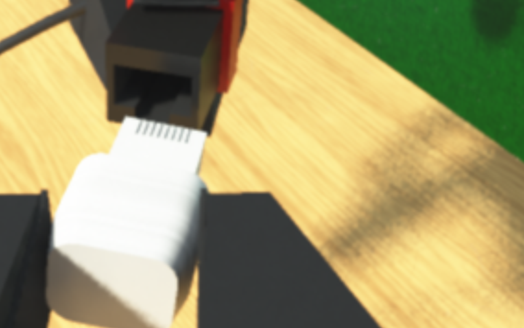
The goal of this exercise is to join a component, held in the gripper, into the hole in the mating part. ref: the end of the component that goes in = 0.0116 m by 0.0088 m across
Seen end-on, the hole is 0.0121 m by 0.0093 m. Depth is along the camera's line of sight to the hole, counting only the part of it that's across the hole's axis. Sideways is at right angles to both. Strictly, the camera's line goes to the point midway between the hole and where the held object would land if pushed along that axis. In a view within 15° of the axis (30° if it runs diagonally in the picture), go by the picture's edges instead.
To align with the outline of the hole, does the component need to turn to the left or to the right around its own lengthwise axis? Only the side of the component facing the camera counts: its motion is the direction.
left
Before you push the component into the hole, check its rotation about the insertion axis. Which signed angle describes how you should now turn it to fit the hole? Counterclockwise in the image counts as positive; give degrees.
+4.2°
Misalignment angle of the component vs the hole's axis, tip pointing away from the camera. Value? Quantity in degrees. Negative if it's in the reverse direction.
3.6
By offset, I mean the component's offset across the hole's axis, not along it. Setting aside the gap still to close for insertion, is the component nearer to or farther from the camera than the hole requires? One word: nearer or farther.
farther
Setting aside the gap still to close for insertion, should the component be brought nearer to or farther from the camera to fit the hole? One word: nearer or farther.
nearer
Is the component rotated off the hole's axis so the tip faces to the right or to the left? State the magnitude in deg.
2.8° left
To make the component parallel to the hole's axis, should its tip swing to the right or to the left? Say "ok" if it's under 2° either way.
right
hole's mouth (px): (152, 91)
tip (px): (164, 143)
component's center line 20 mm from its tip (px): (133, 227)
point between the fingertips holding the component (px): (127, 231)
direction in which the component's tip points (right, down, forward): [0.13, -0.56, 0.82]
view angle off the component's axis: 34.0°
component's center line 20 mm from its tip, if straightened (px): (123, 230)
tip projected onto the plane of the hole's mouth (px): (179, 110)
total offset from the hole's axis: 5.0 mm
